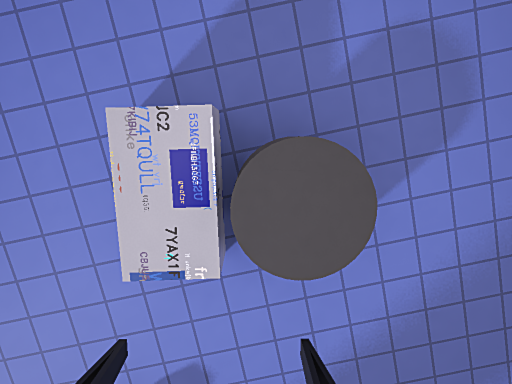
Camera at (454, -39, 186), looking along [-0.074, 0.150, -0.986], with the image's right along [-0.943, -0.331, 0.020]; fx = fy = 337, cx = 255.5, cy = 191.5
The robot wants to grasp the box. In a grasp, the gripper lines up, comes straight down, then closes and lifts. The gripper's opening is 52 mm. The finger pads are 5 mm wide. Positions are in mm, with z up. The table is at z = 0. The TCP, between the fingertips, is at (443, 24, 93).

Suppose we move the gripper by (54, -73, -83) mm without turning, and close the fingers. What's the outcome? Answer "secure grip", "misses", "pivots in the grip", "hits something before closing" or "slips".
misses

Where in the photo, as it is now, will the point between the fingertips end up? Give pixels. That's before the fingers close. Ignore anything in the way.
(174, 86)

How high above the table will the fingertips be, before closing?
10 mm

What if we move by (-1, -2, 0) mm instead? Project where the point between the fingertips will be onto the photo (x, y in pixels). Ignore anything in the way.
(220, 341)

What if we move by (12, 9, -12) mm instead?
(175, 338)

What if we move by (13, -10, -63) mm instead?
(208, 238)

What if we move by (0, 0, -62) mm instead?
(227, 267)

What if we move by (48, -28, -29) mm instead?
(120, 193)

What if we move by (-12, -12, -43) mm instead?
(260, 267)

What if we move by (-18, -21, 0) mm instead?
(294, 302)

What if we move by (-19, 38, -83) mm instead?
(239, 322)
